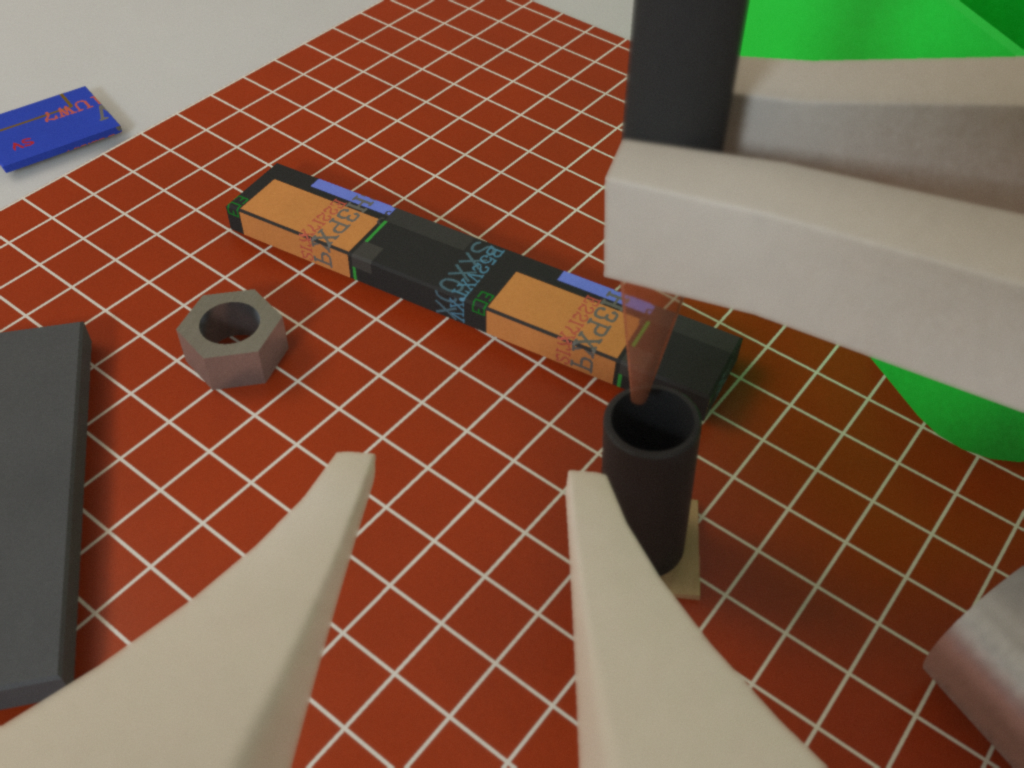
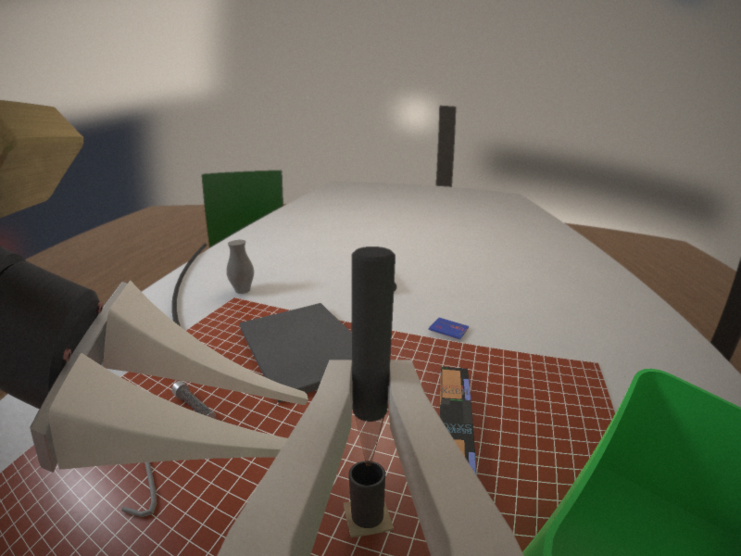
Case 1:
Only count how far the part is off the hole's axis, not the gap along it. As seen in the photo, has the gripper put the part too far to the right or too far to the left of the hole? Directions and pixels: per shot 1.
It has put it too far to the left.
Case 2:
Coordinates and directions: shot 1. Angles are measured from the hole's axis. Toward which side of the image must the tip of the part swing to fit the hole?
Right
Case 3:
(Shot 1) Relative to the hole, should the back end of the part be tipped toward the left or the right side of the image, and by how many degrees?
Toward the left side, 2 degrees
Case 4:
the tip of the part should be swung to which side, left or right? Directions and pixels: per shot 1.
right
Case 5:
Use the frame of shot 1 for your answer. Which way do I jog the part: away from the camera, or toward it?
toward
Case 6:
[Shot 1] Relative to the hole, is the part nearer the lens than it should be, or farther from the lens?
Farther
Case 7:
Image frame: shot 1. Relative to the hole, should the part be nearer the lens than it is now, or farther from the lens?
Nearer
